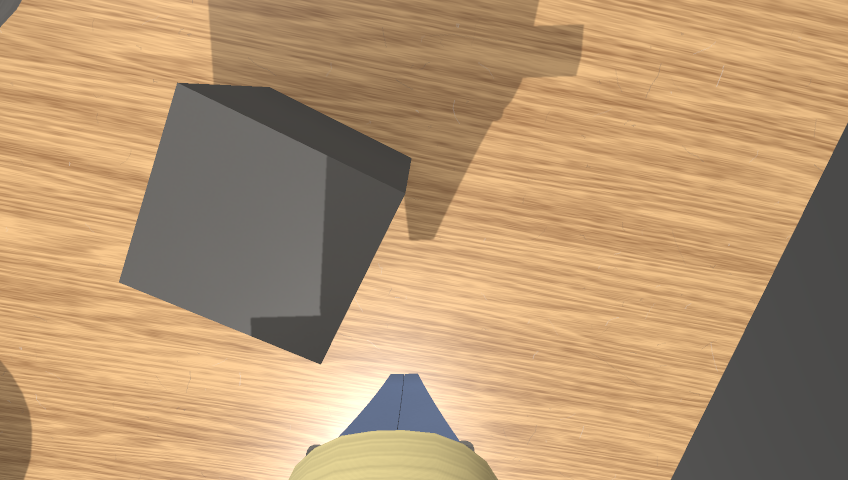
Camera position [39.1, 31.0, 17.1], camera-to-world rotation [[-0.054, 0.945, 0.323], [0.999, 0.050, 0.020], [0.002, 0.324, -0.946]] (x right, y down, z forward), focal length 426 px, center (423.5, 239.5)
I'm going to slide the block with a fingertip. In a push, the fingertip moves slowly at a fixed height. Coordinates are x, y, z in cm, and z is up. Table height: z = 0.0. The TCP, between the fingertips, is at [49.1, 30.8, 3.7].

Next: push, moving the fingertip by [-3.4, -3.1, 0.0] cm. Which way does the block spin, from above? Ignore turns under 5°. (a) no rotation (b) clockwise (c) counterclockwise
b

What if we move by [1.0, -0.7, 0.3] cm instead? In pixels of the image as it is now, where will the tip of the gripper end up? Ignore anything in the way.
[383, 405]

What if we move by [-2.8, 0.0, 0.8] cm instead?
[406, 322]

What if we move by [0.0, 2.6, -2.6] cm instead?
[467, 343]

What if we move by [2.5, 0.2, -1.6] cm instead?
[407, 404]

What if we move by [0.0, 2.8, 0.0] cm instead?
[480, 381]
